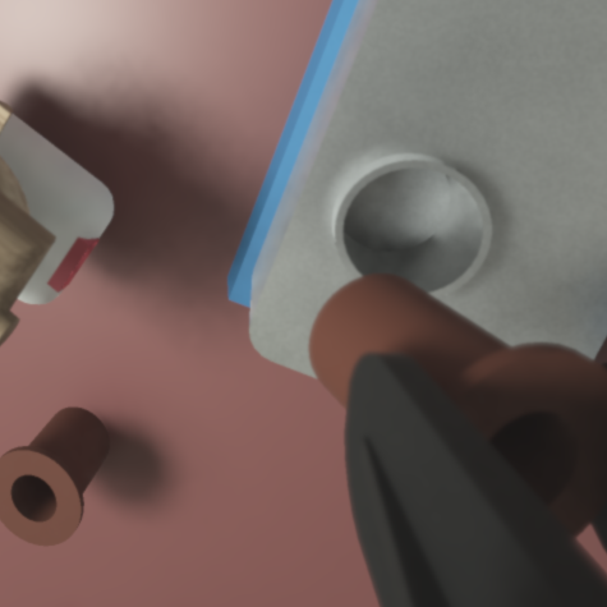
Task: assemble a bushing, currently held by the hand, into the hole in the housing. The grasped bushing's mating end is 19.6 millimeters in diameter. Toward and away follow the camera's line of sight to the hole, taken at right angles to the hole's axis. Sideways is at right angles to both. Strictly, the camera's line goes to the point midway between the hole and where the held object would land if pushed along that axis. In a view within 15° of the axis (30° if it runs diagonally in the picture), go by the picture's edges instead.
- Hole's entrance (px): (411, 232)

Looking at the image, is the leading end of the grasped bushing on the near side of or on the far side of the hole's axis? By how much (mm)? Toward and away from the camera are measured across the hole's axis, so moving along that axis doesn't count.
Far side, 1.7 mm

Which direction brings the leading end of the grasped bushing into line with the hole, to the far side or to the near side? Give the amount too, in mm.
Near side, 1.7 mm

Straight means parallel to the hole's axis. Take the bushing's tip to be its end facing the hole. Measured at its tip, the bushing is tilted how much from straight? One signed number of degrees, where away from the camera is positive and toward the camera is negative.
-12°

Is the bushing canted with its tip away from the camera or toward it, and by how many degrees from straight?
Tip toward the camera, 12°
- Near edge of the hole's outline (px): (385, 173)
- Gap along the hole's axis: 28.8 mm
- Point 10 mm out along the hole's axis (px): (423, 251)
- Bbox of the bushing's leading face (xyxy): [308, 273, 430, 397]
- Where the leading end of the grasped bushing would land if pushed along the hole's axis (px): (348, 265)

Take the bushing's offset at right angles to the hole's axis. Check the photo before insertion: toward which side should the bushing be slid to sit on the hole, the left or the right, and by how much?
The right, 12.4 mm

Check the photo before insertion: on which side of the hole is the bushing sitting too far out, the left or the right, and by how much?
The left, 12.4 mm
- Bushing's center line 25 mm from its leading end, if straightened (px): (402, 440)
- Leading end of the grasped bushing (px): (370, 336)
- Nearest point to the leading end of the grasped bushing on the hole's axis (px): (452, 296)

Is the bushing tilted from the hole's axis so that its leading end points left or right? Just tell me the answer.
Left
